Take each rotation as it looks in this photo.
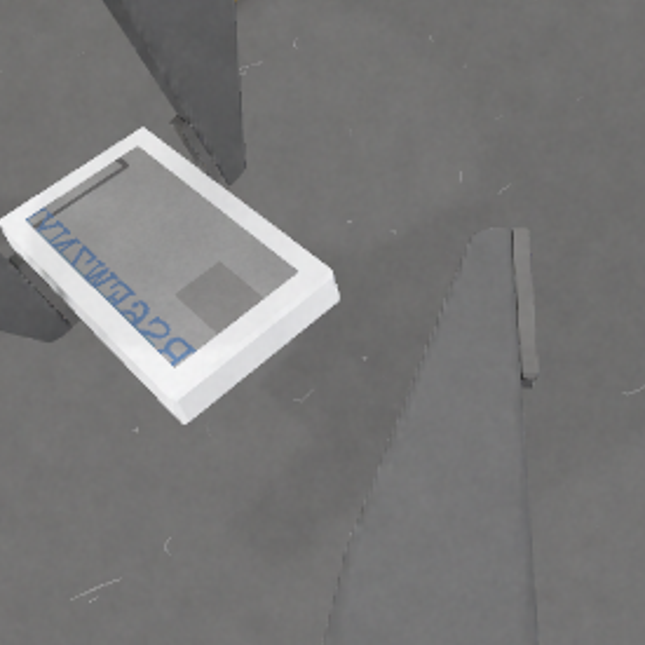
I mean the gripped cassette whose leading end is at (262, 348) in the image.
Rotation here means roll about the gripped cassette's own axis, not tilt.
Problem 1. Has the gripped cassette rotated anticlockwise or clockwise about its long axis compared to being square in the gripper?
Clockwise

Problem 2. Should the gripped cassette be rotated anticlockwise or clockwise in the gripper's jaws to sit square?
Anticlockwise
